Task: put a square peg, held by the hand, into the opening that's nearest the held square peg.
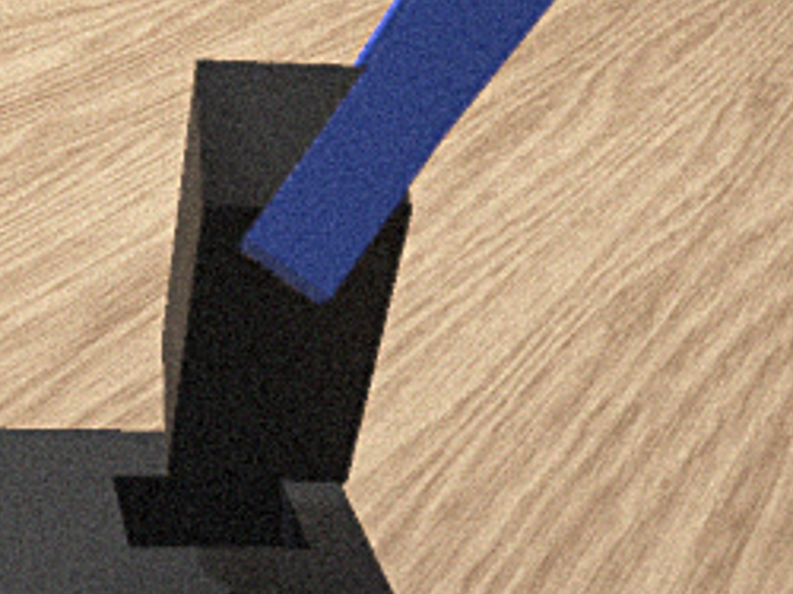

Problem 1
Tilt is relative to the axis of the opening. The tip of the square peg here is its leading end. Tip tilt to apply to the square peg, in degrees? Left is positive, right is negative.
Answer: -3°
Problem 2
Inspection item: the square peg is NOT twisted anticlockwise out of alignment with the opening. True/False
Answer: True
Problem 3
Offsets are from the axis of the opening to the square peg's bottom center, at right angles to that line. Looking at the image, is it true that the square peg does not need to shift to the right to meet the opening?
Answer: Yes
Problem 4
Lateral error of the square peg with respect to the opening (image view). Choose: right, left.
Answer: Right
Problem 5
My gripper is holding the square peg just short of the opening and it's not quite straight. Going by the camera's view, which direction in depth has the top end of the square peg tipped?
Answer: Toward the camera
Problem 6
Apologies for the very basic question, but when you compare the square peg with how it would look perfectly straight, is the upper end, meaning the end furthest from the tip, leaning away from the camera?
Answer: No
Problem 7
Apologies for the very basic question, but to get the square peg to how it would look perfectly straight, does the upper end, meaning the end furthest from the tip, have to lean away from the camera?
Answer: Yes
